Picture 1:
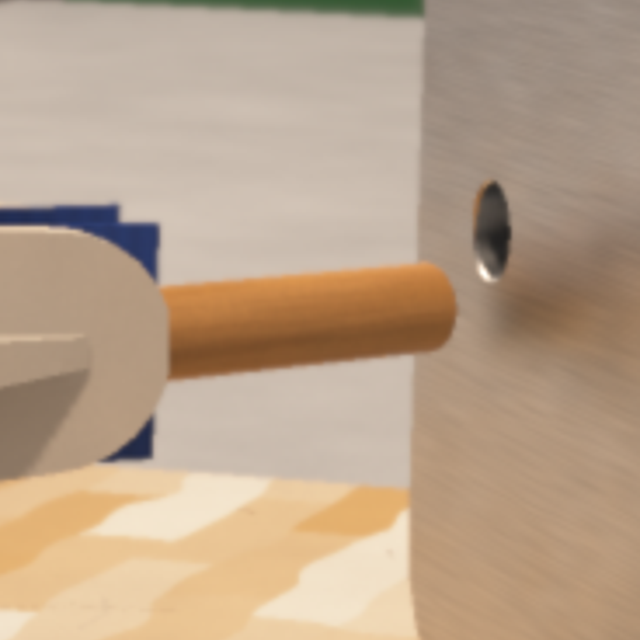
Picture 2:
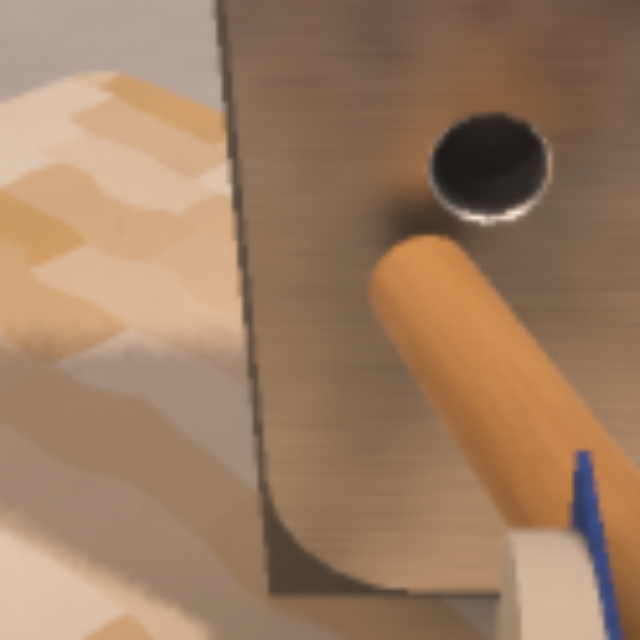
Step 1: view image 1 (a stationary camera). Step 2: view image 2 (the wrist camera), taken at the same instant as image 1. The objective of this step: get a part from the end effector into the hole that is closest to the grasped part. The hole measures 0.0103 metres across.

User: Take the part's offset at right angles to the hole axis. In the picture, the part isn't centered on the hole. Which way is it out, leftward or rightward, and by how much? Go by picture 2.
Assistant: Leftward, 6.8 mm
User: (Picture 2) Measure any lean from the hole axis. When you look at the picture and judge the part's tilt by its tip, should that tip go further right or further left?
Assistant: The tip should go further right.
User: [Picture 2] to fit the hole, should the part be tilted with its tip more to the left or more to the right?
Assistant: right
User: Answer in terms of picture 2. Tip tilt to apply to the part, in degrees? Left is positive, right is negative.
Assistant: -21°
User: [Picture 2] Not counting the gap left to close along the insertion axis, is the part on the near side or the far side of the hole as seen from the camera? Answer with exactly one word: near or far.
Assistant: far
